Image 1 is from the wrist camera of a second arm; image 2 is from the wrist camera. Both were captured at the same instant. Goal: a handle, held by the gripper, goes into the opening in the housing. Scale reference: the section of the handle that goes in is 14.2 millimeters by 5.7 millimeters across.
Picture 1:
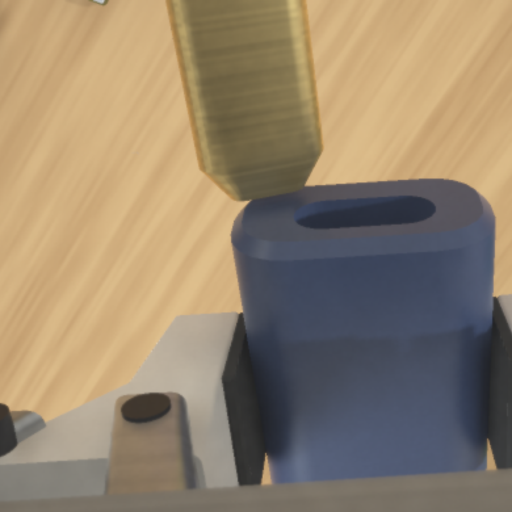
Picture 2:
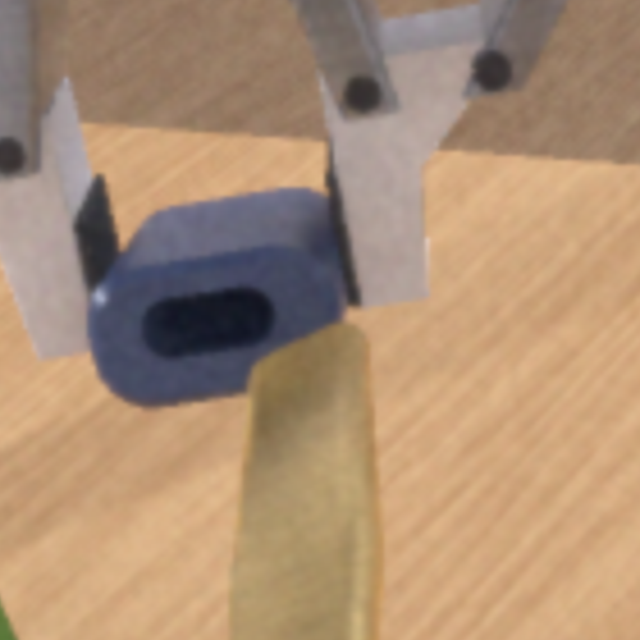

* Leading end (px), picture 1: (267, 191)
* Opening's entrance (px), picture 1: (364, 211)
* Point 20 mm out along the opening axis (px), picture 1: (352, 21)
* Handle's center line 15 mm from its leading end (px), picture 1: (246, 55)
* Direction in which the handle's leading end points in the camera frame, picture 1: [0.09, 0.87, 0.49]
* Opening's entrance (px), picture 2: (208, 322)
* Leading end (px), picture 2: (309, 351)
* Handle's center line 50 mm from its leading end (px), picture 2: (307, 538)
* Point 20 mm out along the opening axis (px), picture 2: (188, 371)
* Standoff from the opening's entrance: 1.0 mm
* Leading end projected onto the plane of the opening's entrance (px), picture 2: (310, 348)
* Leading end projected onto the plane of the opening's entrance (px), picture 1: (268, 199)
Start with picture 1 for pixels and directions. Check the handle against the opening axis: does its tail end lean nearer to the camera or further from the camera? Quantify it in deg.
Further, 5°
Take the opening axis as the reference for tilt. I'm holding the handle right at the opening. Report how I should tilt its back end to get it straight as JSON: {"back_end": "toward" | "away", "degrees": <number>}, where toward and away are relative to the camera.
{"back_end": "toward", "degrees": 5}
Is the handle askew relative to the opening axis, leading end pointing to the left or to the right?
Right
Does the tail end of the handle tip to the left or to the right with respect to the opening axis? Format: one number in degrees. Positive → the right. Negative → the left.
-2
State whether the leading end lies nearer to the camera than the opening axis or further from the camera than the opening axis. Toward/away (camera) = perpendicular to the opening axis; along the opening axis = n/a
Further
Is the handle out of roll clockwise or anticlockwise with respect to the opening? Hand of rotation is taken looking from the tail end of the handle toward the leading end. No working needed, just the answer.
Anticlockwise
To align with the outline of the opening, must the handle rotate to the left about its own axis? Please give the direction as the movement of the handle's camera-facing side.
Yes
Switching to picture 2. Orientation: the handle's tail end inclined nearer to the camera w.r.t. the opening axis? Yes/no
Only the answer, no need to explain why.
No
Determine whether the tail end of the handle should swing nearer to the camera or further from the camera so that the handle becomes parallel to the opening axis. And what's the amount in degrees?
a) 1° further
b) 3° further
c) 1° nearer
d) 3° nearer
d
